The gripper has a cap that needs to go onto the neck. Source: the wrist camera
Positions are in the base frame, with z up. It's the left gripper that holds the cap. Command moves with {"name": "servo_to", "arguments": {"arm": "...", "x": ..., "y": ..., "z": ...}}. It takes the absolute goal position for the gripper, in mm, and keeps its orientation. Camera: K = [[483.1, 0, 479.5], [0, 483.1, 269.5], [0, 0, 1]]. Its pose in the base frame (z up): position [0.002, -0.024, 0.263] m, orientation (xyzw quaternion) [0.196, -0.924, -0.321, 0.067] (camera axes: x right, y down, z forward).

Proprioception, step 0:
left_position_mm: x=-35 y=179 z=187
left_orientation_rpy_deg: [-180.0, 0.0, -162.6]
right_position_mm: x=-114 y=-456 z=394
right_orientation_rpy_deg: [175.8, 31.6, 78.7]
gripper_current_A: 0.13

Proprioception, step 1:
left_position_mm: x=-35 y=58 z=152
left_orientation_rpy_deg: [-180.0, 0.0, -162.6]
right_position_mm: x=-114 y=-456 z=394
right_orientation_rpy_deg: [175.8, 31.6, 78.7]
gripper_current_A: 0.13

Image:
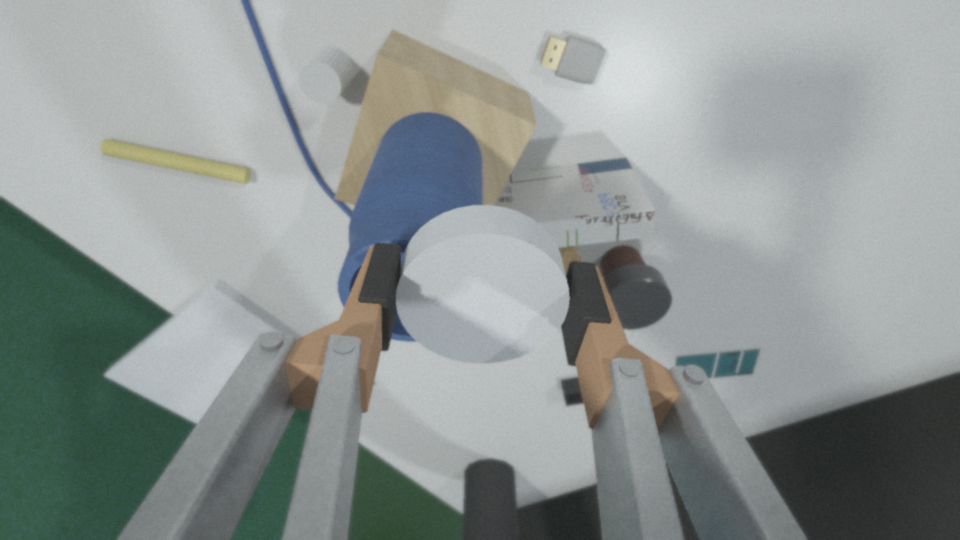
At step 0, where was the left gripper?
x=-35 y=179 z=187
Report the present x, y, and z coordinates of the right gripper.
x=-114 y=-456 z=394
